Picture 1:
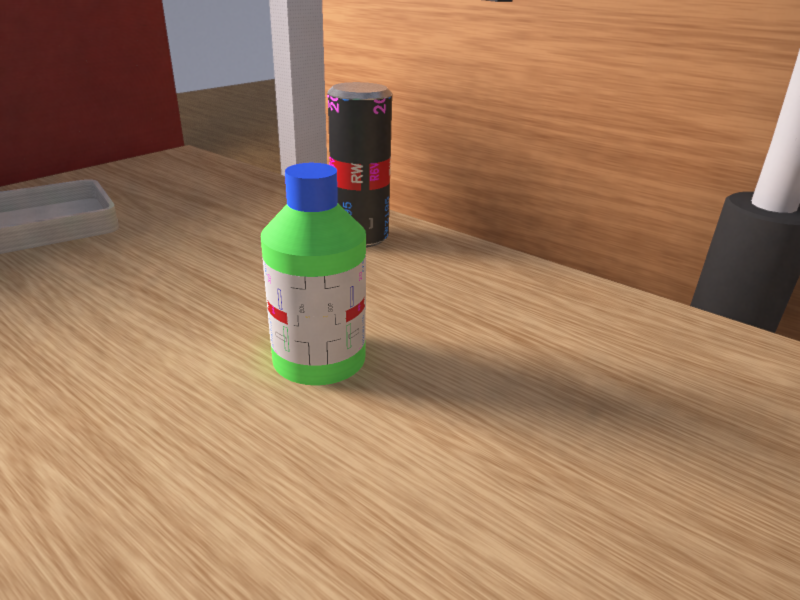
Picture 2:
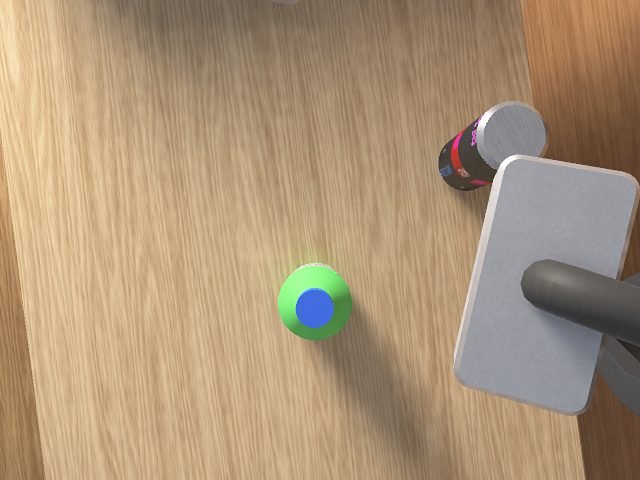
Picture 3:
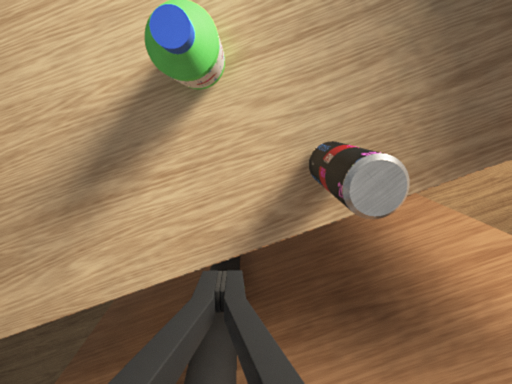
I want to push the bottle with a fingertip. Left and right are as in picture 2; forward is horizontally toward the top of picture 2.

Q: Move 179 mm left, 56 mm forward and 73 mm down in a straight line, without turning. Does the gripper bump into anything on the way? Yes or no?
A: No
